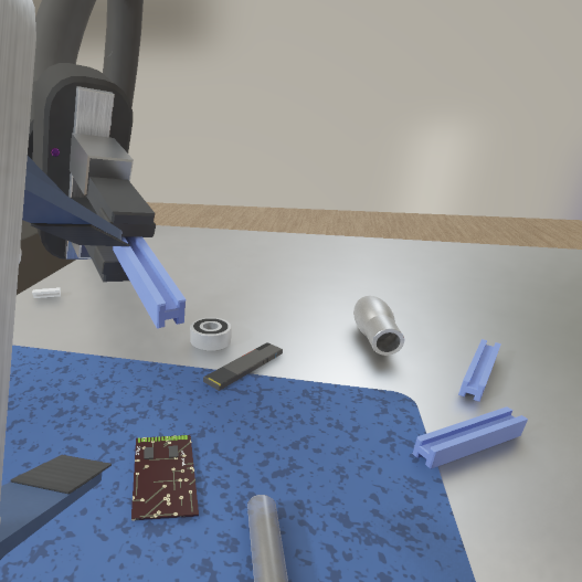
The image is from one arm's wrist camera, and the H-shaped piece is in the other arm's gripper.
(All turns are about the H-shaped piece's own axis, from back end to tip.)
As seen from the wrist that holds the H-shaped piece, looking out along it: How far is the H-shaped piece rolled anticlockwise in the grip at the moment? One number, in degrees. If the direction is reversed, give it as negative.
-10
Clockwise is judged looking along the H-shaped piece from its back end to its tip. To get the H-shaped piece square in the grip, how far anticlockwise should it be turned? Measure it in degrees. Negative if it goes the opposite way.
10
